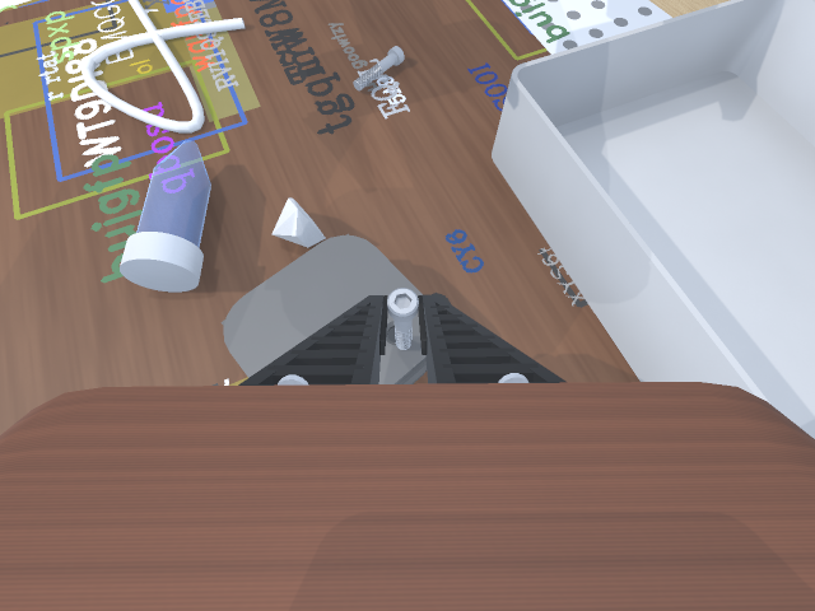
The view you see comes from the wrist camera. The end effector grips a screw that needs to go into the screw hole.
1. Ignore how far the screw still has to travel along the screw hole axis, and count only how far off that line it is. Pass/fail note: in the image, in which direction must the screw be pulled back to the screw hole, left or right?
Left
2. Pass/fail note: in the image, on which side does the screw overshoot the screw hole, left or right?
Right
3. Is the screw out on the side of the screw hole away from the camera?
No
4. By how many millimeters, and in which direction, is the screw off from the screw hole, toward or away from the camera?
4.2 mm toward the camera
